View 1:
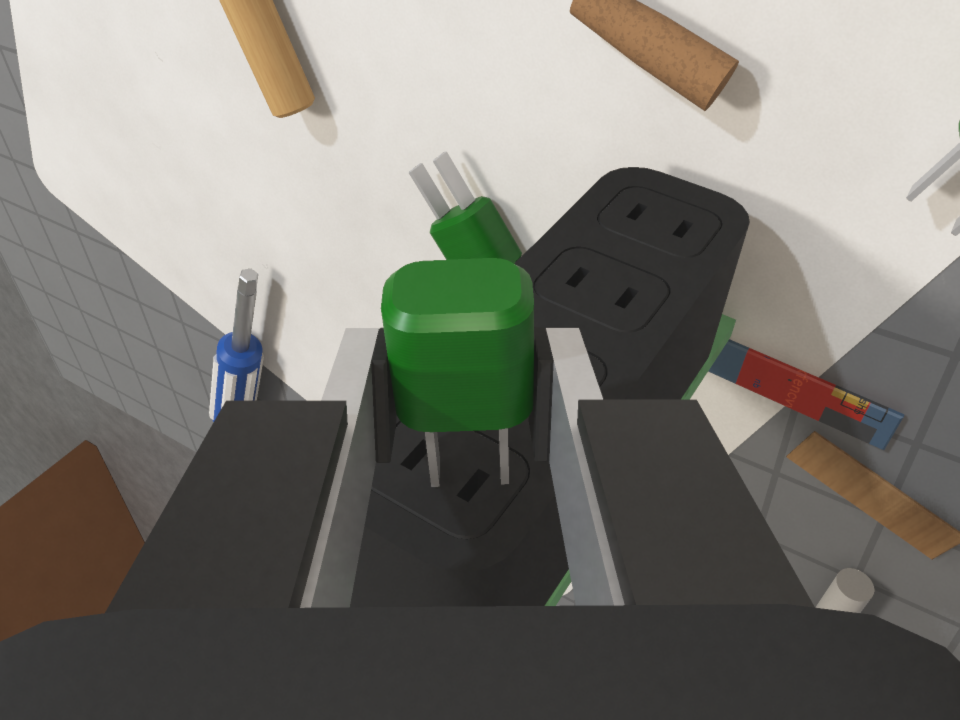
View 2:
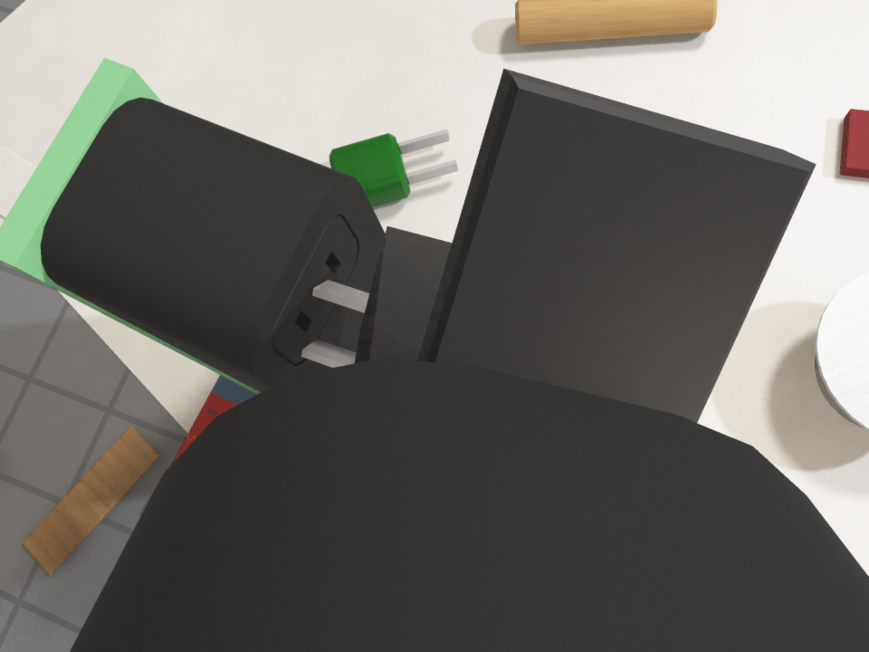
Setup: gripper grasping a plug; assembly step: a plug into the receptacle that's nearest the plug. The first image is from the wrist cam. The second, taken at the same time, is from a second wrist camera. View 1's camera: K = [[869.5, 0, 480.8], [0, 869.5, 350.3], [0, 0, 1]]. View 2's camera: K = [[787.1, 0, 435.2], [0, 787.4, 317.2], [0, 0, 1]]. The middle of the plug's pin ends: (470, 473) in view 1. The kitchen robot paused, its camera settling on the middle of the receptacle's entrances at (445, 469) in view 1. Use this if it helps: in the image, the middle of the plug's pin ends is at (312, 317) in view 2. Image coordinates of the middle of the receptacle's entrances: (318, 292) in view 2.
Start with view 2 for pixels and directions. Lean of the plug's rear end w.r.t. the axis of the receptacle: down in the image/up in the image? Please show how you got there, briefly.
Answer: Leading end at (312, 317)
10 mm back along its center line: (360, 333)
If it were straight, that would be at (358, 337)
The difference has a component of 4.3 px up in the image
At about 5.3 px/mm, that's 4.3 / 5.3 = 0.8 mm
Its rear end leans asin(0.8 / 10) = 5° that way, so its leading end points down in the image
Answer: up
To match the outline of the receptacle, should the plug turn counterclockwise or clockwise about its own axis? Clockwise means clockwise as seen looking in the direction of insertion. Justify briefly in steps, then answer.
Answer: Across its leading end, its midline runs from (306, 350) to (319, 283)
Matched to the receptacle, that would run from (298, 351) to (326, 284)
So it's rolled about 34° counterclockwise
Answer: clockwise
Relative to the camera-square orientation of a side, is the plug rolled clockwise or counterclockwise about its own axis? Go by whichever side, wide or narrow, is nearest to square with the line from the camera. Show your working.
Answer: Across its leading end, its midline runs from (306, 350) to (319, 283)
Square to the camera, that would run from (300, 352) to (325, 282)
So it's rolled about 24° counterclockwise
Answer: counterclockwise
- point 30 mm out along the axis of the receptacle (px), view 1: (444, 356)
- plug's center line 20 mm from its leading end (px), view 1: (464, 396)
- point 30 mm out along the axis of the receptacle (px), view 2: (460, 353)
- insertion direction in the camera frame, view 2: [-0.90, -0.38, 0.23]
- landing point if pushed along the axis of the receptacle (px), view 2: (309, 316)
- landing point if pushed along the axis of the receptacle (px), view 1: (470, 475)
